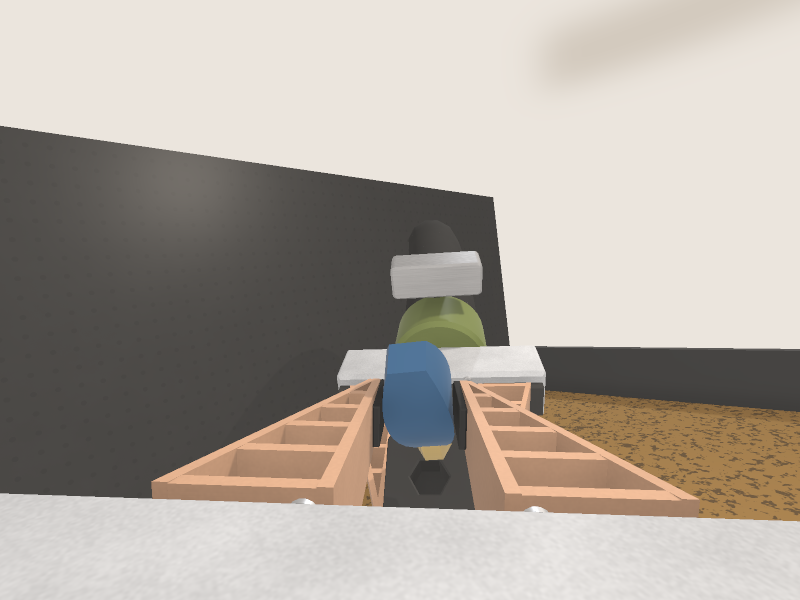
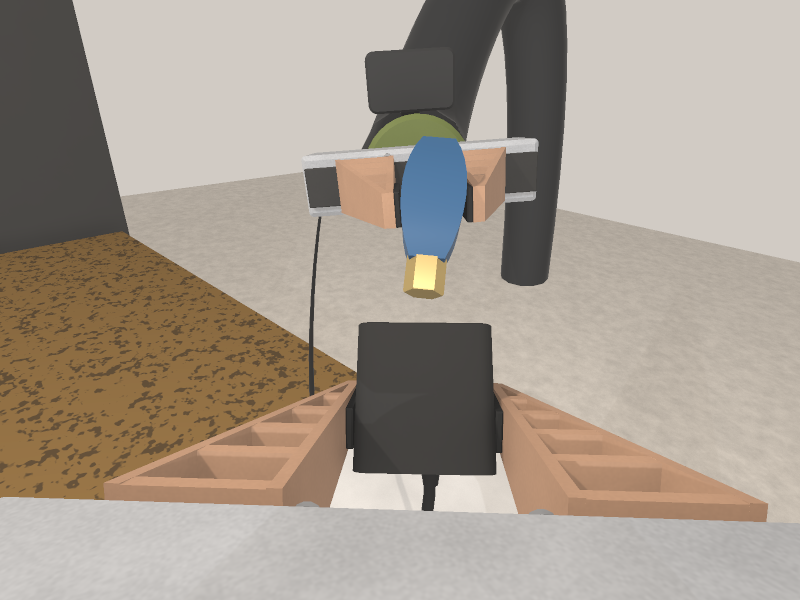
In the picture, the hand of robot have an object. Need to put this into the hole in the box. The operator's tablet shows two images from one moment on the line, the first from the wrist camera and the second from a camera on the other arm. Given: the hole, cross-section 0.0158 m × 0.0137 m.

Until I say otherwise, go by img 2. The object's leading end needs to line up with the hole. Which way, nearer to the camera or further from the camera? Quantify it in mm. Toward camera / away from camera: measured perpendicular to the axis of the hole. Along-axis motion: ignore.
further, 6.4 mm

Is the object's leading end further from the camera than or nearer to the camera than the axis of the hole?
nearer

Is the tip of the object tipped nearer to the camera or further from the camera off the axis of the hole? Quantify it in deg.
nearer, 1°

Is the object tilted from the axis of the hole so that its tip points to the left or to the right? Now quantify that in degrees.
left, 6°
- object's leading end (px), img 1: [434, 445]
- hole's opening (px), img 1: [429, 476]
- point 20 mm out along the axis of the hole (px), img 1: [426, 451]
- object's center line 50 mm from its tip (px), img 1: [410, 369]
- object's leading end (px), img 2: [423, 294]
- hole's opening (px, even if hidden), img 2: [430, 333]
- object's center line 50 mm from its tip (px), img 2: [437, 161]
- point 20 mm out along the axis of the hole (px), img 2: [430, 276]
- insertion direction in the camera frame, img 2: [-0.01, 0.97, -0.24]
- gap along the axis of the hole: 12.0 mm
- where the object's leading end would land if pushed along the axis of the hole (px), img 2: [423, 329]
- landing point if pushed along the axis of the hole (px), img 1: [435, 460]
